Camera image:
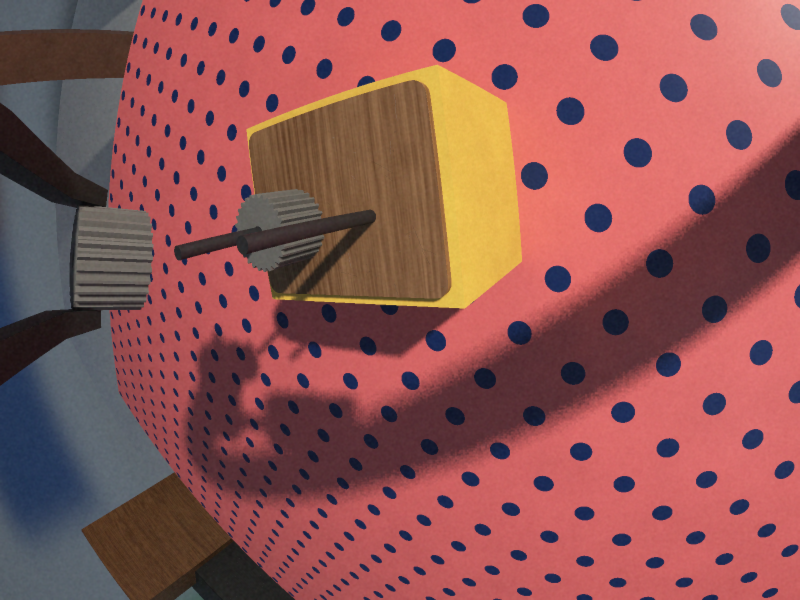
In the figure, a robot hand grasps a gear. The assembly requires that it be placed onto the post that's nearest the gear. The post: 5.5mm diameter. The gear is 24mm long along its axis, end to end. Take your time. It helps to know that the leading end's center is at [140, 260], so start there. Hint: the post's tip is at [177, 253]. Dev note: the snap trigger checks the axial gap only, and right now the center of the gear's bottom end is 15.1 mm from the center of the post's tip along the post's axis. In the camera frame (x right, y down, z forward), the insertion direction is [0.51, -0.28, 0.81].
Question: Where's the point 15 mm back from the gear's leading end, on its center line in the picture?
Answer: [98, 258]
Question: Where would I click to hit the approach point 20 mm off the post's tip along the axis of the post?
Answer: [128, 266]
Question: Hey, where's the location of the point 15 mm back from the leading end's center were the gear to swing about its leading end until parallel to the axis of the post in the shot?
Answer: [100, 271]
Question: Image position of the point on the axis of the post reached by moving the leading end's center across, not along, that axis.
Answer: [140, 263]
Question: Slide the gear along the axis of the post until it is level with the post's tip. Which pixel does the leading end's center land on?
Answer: [177, 250]
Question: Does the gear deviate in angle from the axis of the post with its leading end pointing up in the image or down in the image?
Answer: down
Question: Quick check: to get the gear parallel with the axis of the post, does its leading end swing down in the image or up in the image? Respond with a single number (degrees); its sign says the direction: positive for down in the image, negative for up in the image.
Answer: -16
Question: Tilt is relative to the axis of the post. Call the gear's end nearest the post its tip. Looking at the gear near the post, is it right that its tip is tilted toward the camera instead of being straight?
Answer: Yes
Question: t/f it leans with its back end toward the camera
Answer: false
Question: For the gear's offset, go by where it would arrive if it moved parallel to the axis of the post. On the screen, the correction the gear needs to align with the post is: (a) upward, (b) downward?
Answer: (b) downward
